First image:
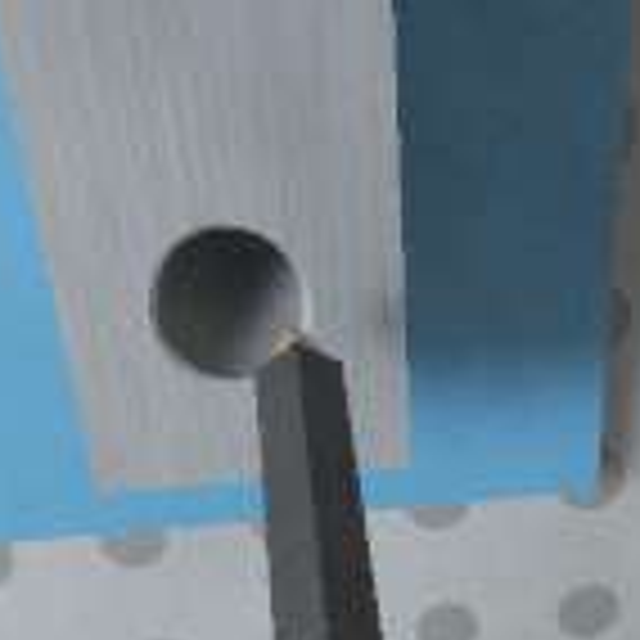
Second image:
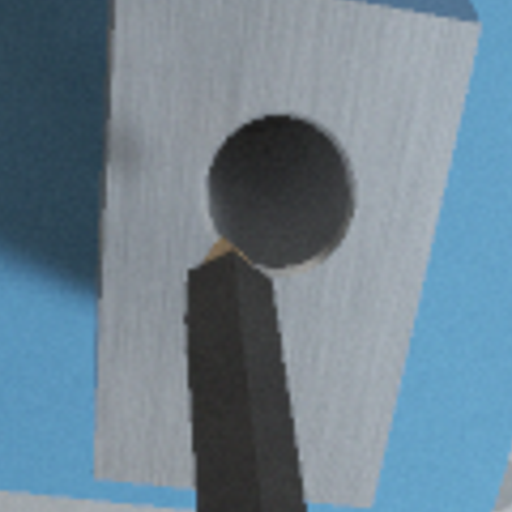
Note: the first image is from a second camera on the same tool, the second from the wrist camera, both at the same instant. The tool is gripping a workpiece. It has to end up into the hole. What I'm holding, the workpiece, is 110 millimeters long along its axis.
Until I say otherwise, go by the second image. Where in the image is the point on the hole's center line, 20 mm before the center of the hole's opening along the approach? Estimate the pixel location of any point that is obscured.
[293, 287]
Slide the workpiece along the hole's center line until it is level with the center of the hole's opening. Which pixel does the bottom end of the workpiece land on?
[217, 203]
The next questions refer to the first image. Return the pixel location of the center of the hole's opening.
[230, 309]
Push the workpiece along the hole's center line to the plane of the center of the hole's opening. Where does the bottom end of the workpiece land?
[290, 289]
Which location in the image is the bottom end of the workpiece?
[294, 330]
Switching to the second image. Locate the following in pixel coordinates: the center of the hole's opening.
[278, 197]
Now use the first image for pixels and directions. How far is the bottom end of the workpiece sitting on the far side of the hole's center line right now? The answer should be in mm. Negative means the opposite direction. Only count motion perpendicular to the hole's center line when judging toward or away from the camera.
-2
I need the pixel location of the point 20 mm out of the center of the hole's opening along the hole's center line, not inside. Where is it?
[235, 407]
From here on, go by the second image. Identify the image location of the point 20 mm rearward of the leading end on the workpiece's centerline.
[232, 339]
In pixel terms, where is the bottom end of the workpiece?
[221, 242]
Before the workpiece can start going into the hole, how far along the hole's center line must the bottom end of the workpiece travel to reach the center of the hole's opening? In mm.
9 mm
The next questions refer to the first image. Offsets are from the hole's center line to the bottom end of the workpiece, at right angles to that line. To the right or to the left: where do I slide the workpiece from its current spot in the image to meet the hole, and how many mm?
To the left, 6 mm
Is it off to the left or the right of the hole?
right
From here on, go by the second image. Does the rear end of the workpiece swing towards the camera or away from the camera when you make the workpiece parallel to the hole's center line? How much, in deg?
0.0°
